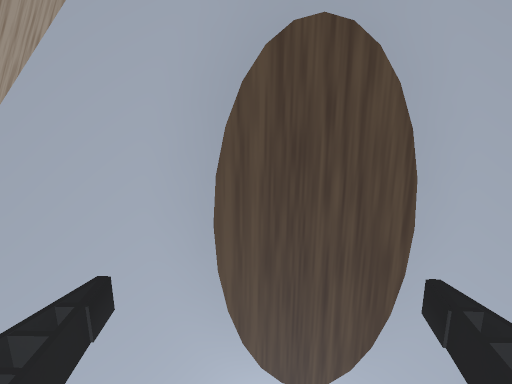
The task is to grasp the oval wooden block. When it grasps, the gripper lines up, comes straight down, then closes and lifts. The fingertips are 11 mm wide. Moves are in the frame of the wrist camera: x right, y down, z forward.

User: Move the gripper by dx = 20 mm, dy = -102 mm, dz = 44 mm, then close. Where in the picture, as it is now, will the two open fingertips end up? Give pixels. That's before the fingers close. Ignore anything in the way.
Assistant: (202, 6) and (426, 3)

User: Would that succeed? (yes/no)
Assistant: no

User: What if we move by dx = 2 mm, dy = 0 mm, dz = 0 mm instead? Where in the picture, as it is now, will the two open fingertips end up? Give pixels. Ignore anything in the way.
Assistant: (121, 293) and (431, 296)

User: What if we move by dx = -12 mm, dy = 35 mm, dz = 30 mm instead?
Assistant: (110, 369) and (354, 373)
